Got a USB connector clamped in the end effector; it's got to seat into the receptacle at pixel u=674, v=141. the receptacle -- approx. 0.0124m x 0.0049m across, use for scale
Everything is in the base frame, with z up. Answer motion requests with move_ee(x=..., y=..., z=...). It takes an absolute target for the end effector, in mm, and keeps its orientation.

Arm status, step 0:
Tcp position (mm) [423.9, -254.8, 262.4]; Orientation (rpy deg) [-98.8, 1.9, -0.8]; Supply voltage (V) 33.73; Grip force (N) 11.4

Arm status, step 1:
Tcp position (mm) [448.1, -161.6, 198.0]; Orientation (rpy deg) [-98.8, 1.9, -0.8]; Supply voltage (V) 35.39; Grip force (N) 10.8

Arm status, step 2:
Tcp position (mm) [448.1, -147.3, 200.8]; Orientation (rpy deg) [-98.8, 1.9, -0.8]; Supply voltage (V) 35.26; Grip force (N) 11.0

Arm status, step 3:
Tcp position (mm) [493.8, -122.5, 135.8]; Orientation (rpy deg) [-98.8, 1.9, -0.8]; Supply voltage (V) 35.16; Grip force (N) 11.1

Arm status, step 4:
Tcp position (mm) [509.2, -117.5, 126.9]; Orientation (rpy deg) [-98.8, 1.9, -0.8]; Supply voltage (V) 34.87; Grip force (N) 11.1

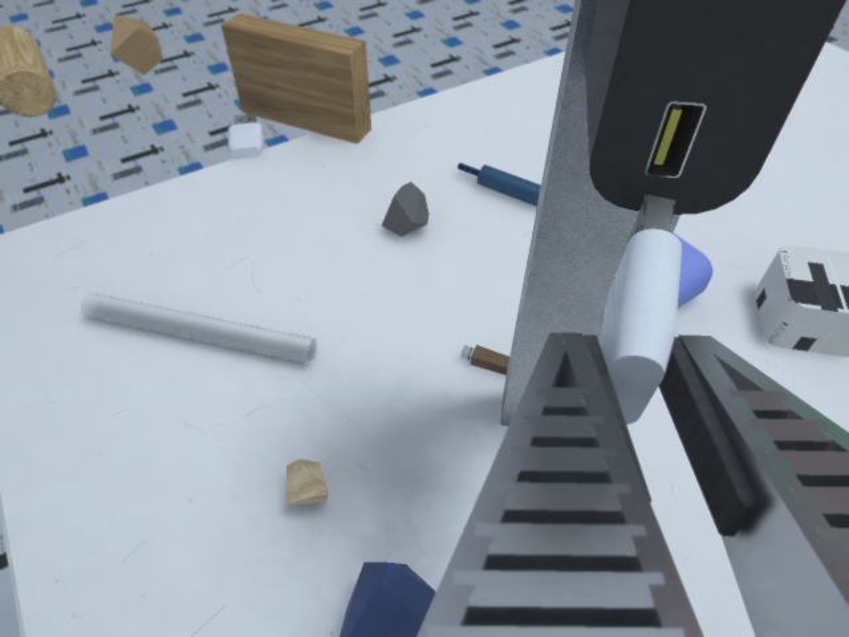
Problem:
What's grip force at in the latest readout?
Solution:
11.1 N

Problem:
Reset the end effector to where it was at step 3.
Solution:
move_ee(x=493.8, y=-122.5, z=135.8)
